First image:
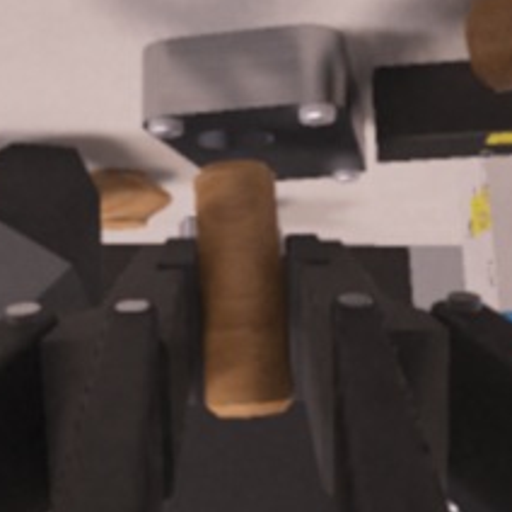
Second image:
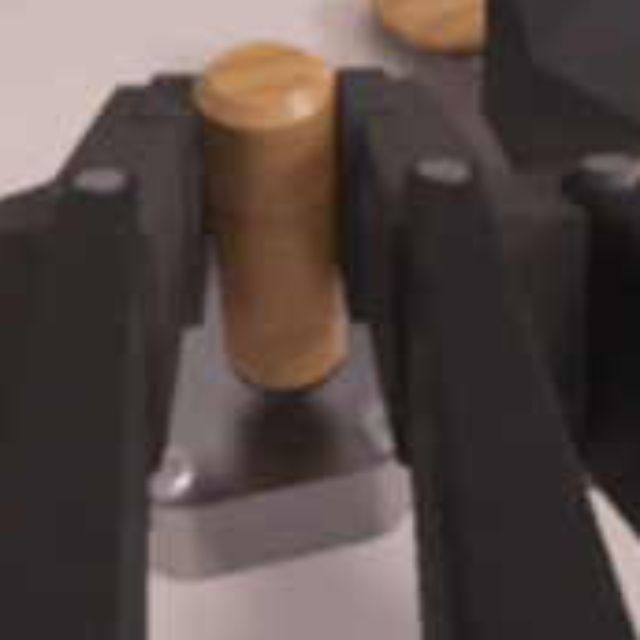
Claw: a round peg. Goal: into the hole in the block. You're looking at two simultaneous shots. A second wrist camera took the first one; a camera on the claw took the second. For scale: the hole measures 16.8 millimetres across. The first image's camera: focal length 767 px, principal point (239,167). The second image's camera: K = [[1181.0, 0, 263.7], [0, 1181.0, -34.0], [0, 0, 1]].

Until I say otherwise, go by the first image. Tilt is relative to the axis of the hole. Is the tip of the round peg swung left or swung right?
It's swung left.

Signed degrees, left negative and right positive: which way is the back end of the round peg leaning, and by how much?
+3°

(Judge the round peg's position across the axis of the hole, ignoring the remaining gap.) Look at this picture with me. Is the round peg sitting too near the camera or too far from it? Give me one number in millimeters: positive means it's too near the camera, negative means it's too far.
+7 mm

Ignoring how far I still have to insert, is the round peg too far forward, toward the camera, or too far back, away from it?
It's too far forward.
